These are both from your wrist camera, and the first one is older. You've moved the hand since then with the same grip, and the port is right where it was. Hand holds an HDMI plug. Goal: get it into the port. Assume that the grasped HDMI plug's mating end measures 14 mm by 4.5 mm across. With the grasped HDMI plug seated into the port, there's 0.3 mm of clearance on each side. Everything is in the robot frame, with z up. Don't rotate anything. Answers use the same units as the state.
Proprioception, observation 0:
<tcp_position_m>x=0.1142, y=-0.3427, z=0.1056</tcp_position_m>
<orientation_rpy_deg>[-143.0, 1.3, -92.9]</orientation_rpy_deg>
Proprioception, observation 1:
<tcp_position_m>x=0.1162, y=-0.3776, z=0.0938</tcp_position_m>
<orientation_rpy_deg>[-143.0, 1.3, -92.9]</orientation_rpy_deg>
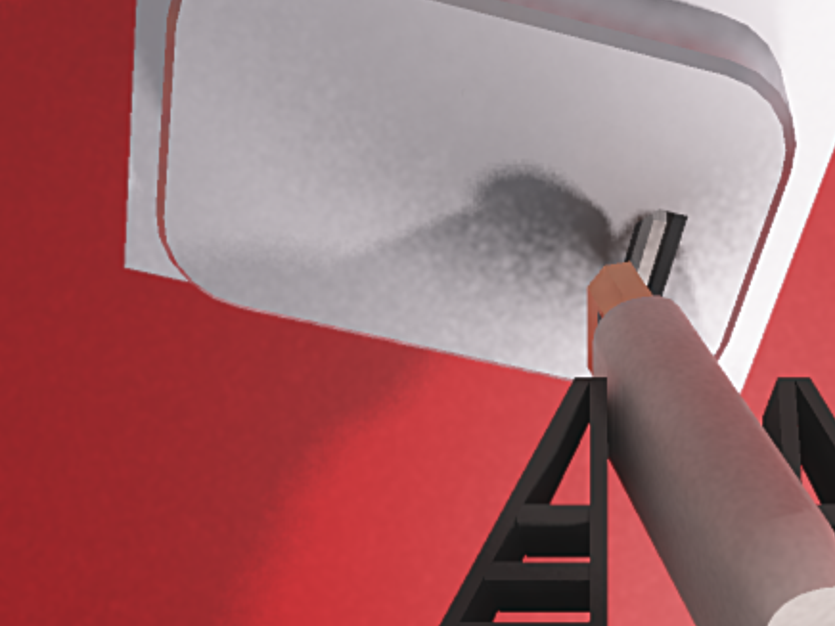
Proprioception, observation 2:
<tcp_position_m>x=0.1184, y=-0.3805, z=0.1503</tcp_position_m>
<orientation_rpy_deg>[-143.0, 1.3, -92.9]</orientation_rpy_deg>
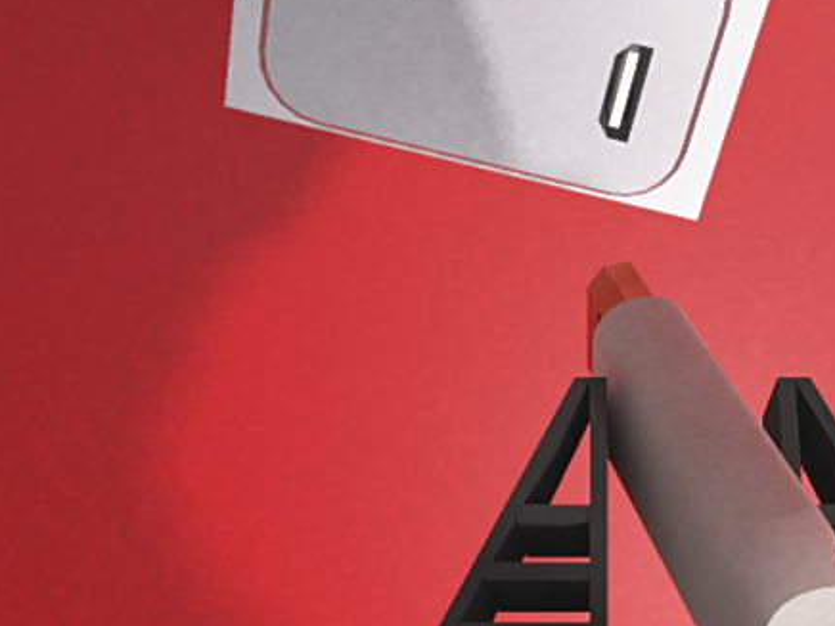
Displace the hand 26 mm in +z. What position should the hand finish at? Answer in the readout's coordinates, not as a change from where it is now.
x=0.1184, y=-0.3805, z=0.1763
